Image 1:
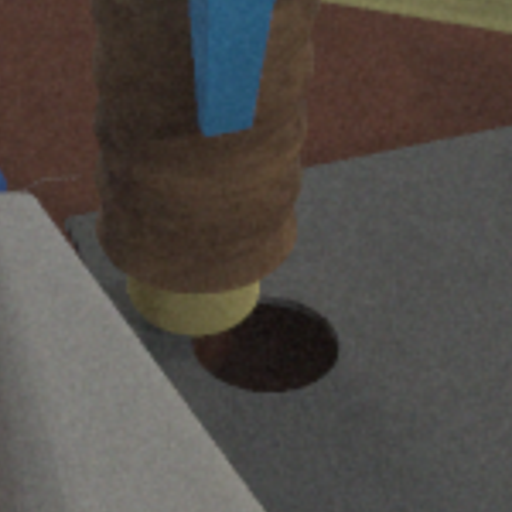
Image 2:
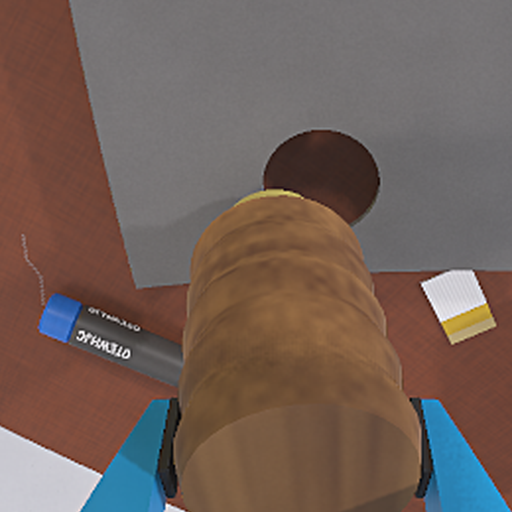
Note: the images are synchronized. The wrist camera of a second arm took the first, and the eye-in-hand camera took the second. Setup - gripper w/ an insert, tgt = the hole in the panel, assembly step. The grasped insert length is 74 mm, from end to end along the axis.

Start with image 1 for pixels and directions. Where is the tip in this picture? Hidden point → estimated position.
(192, 291)

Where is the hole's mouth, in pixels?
(264, 342)

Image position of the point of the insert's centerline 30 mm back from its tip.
(197, 173)

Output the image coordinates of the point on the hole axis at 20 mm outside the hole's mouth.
(269, 261)

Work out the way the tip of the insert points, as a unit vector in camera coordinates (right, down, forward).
[0.12, 0.72, 0.69]

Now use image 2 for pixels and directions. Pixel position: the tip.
(272, 235)

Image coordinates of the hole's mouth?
(321, 184)

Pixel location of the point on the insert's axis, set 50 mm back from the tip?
(289, 376)

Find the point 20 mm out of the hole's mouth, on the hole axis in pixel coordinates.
(325, 220)

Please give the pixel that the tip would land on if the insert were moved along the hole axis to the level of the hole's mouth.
(273, 224)

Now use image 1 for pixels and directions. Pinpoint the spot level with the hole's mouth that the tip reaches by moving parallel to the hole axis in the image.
(192, 313)

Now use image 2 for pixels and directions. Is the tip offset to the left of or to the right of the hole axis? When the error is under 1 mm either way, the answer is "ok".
Left

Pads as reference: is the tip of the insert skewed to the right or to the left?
Left

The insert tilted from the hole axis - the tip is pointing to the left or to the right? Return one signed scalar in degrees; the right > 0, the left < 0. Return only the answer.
-4.8

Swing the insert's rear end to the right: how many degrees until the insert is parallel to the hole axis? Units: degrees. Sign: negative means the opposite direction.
-4.8

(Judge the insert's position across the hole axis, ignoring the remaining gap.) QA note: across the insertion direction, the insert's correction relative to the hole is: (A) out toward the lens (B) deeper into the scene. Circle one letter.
A

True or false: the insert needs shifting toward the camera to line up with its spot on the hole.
True

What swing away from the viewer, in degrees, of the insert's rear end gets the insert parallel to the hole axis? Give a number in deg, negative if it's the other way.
-0.5
